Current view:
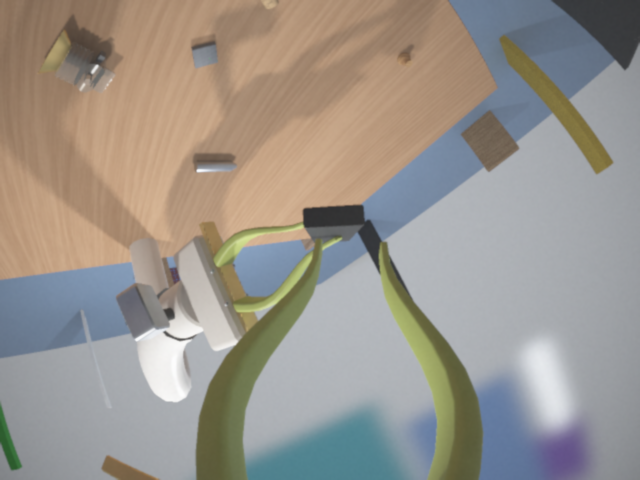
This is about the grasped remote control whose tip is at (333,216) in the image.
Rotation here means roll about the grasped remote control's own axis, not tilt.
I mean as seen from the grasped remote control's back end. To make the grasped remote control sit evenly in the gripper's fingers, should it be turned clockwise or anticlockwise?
clockwise

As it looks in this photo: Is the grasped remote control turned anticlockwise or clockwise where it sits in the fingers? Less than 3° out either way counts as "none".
clockwise

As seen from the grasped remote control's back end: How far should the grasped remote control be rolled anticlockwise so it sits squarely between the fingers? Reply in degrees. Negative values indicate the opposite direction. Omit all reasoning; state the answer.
-22
